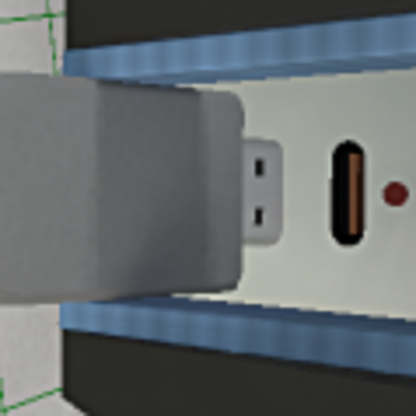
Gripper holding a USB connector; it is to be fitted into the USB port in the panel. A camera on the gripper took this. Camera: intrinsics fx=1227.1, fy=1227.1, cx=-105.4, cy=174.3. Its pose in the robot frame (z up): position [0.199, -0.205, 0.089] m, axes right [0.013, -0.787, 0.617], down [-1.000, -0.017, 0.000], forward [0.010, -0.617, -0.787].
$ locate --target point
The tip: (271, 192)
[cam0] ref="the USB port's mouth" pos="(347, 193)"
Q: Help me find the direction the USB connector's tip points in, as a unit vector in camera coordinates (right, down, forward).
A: [0.79, 0.02, 0.62]
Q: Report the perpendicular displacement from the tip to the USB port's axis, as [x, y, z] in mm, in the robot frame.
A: [0.0, 0.0, 0.0]
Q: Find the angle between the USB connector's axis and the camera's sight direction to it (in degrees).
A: 35
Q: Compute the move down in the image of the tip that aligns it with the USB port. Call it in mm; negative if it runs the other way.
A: 0.0
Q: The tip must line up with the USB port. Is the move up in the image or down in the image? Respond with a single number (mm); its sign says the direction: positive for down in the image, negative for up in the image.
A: 0.0
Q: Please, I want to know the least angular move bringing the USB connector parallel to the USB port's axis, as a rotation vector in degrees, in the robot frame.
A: [0, 0, 0]
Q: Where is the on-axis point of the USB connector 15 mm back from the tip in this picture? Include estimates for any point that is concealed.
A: (143, 190)
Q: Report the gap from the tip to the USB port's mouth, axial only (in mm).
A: 10.7
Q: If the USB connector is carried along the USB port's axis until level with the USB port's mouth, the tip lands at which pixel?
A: (347, 193)
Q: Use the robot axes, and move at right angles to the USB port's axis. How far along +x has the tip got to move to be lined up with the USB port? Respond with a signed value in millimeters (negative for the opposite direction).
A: 0.0
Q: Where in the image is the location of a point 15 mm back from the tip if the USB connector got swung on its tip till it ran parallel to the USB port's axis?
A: (143, 190)
